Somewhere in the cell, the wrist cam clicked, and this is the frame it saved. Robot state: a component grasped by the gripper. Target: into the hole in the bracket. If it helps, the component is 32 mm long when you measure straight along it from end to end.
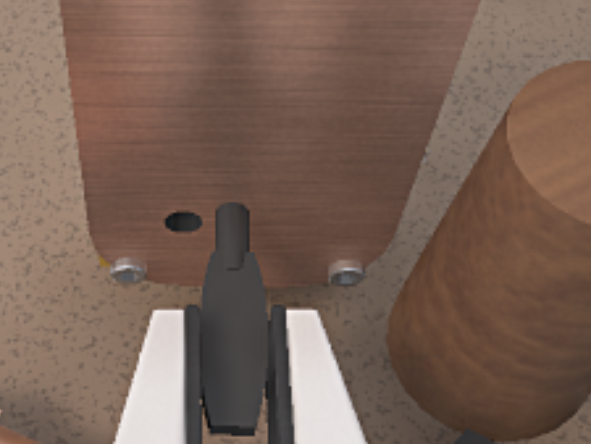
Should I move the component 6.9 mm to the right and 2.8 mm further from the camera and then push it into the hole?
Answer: No. That move goes the wrong way. Move the component 6.9 mm to the left and 2.8 mm further from the camera. Then push it straight in.
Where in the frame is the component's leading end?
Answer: (232, 211)
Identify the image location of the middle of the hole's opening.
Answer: (183, 222)
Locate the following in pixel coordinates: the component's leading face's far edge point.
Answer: (231, 220)
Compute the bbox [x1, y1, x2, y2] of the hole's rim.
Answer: [164, 211, 202, 232]
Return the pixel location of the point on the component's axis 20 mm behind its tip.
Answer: (232, 341)
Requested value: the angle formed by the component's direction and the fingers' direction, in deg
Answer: 3°
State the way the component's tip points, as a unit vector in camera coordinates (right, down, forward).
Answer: [0.03, -0.89, 0.45]
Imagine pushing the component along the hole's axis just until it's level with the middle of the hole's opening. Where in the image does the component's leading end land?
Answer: (232, 210)
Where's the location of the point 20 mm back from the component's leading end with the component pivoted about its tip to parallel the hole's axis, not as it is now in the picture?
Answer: (235, 339)
